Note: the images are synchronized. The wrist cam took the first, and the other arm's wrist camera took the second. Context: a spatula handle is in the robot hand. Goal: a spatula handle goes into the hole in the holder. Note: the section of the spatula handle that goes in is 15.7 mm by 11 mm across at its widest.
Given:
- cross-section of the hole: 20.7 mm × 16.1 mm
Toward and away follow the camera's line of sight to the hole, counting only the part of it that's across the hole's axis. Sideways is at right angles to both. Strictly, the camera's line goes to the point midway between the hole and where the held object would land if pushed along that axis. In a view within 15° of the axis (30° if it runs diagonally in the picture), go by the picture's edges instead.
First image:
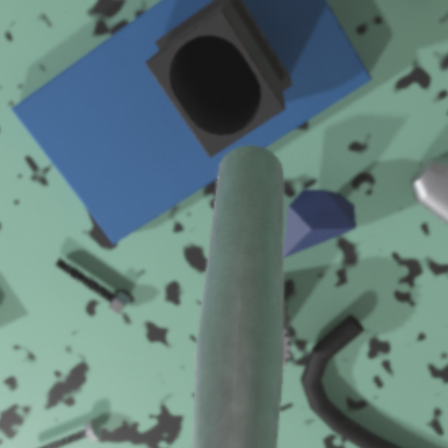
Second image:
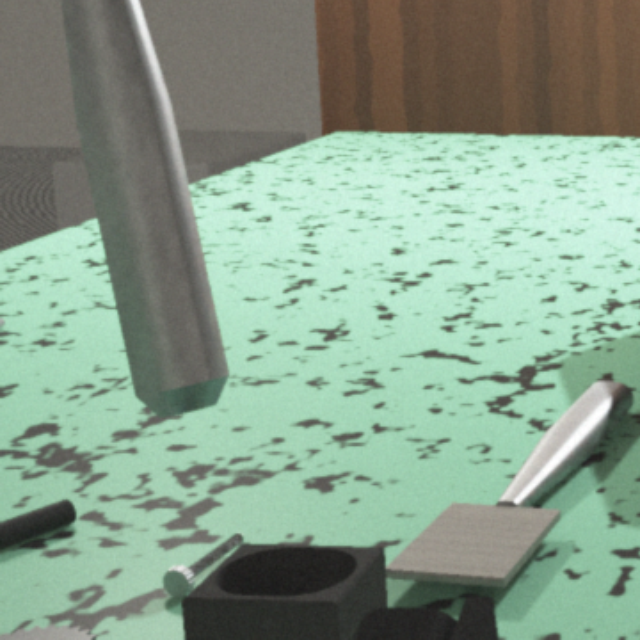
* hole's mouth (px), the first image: (215, 86)
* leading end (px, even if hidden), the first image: (251, 172)
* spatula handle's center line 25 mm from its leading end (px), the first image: (246, 262)
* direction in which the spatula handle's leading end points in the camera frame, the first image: [0.05, -0.63, 0.78]
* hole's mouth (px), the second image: (287, 571)
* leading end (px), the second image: (188, 411)
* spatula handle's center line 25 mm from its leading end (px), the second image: (153, 250)
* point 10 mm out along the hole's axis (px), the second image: (283, 510)
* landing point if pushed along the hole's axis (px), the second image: (200, 569)
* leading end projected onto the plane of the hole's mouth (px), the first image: (253, 140)

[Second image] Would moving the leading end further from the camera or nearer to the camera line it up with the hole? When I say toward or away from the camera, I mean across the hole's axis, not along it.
nearer

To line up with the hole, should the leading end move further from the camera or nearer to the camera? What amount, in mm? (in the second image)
nearer, 5.8 mm

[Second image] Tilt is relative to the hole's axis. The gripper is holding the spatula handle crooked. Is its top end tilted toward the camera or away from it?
away

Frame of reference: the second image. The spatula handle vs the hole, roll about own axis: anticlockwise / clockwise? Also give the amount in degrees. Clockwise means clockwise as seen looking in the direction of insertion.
clockwise, 33°

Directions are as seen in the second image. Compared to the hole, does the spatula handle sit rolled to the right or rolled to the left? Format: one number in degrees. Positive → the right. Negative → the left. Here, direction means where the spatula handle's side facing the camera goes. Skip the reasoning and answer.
-33

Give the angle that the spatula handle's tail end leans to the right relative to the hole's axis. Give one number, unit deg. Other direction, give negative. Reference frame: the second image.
-7

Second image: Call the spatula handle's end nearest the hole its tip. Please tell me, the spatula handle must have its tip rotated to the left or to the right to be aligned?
To the left.

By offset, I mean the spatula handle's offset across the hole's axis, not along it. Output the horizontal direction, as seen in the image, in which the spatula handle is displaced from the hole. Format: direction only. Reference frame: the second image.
left

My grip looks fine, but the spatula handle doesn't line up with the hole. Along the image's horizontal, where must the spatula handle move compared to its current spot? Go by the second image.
To the right of it.
